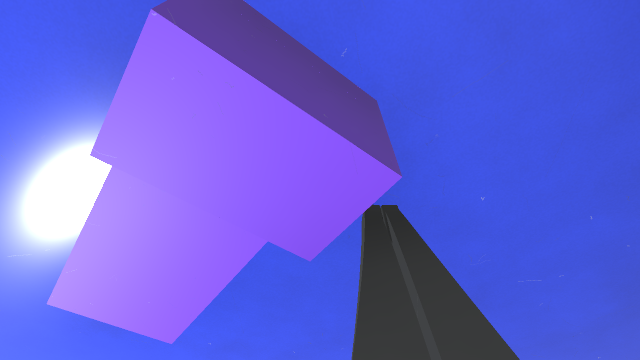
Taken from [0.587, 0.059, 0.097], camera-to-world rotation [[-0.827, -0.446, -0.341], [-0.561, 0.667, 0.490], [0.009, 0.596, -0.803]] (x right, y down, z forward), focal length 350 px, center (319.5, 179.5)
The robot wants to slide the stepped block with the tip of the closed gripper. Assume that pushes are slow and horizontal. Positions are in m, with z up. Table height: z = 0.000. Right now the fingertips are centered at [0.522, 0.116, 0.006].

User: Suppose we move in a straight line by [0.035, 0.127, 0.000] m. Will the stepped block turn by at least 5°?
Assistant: No.

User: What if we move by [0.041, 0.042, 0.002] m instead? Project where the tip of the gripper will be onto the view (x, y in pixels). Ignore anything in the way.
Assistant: [219, 243]

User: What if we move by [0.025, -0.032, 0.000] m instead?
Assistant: [385, 109]

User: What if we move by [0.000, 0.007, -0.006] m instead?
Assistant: [364, 216]

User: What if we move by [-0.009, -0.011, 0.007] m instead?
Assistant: [426, 220]
